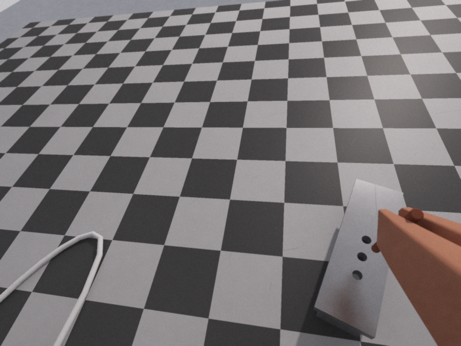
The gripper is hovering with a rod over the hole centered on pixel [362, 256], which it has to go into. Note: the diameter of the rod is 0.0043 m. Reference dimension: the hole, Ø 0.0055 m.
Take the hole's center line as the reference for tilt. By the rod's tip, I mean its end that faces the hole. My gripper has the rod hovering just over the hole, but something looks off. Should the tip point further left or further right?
Further left.
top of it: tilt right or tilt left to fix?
right
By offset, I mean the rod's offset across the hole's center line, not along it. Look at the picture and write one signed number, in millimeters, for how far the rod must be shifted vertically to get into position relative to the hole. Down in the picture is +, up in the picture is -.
-4.4 mm
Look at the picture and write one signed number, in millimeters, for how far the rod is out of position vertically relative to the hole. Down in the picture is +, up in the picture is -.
+4.4 mm
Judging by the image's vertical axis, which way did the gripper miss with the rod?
Down
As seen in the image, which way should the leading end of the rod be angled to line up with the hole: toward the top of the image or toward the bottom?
bottom
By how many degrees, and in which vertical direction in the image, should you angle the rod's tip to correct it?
9° down
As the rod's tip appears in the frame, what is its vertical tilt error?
Tip tilted up
